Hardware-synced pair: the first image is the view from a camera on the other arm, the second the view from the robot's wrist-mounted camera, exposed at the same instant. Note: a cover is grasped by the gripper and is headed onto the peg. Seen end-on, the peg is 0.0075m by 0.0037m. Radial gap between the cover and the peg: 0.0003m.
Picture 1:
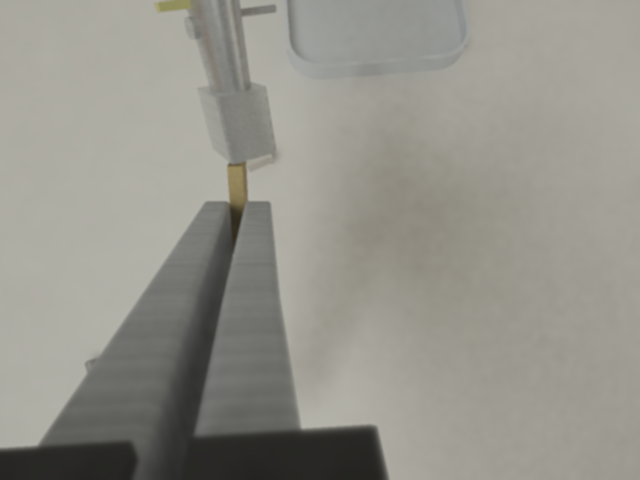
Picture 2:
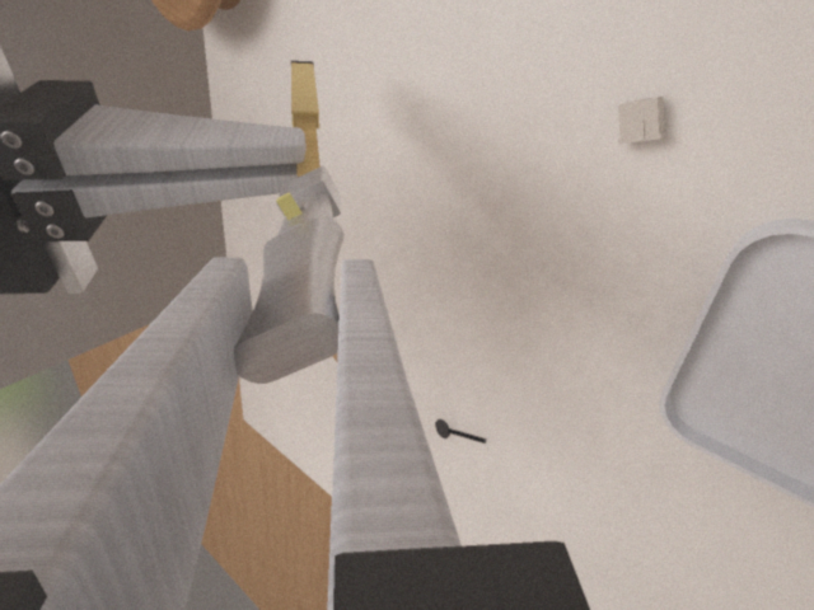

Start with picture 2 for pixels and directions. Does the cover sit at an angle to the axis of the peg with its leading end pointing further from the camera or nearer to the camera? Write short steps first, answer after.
Leading end at [311, 191]
50 mm back along its center line: [300, 264]
If it were straight, that would be at [318, 289]
The difference has a component of 24.2 px nearer to the camera
At about 3.37 px/mm, that's 24.2 / 3.37 = 7.2 mm
Its rear end leans asin(7.2 / 50) = 8° that way, so its leading end points further from the camera
Final answer: Further
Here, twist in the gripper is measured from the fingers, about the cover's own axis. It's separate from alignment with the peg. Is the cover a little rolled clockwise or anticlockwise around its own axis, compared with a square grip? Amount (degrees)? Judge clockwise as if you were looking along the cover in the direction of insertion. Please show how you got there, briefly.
Across its leading end, its midline runs from [290, 201] to [333, 180]
Square in the fingers, that would run from [286, 190] to [336, 191]
So it's rolled about 28° anticlockwise
Final answer: Anticlockwise, 28 degrees
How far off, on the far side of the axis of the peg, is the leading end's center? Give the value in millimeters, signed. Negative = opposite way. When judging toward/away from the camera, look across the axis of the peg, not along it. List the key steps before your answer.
Picture 2: leading end at [311, 191], peg at [309, 182]
Picture 1: leading end at [243, 150], peg at [236, 161]
Let g be the gap along the axis, d the offset away from picture 2's camera, and s the offset to the right in picture 2
s ≈ 0.5 mm
In picture 2 it looks 2.8 mm out along the axis: 0.45 g + 0.89 d = 2.8
In picture 1 it looks 2.7 mm out along the axis: 0.96 g - 0.04 d + 0.28 s = 2.7
Solving: g = 2.7 mm, d = 1.8 mm
Final answer: 1.8
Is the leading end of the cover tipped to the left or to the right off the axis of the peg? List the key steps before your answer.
Leading end at [311, 191]
50 mm back along its center line: [300, 264]
If it were straight, that would be at [318, 289]
The difference has a component of 15.7 px to the left
At about 4.3 px/mm, that's 15.7 / 4.3 = 3.7 mm
Its rear end leans asin(3.7 / 50) = 4° that way, so its leading end points to the right
Final answer: Right
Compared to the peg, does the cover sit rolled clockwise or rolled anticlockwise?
Anticlockwise
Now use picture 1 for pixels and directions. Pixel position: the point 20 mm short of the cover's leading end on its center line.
[225, 62]
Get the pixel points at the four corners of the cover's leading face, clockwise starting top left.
[211, 148], [253, 137], [278, 152], [232, 165]
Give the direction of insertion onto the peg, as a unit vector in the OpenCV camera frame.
[-0.04, 0.89, 0.45]
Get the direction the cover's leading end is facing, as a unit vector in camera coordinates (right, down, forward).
[0.10, 0.85, 0.53]
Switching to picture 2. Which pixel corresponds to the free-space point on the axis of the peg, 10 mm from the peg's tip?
[310, 197]
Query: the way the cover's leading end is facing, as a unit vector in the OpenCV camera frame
[-0.11, -0.52, 0.85]
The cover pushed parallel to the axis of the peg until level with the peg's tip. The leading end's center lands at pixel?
[311, 187]
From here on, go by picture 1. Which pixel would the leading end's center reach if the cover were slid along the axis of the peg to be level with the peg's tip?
[244, 161]
